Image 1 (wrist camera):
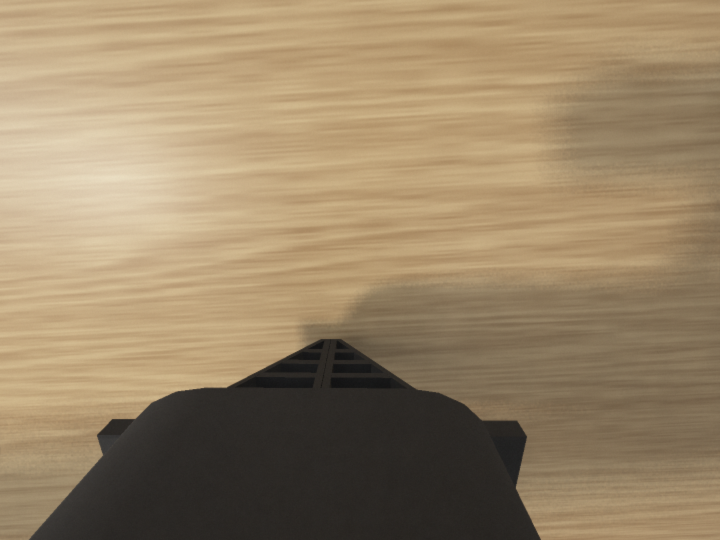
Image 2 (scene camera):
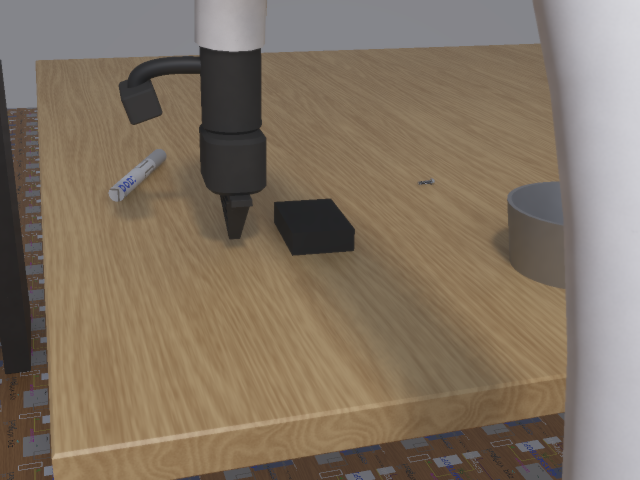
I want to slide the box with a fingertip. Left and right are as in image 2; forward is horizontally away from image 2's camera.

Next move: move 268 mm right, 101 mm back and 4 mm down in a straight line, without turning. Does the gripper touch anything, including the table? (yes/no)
yes
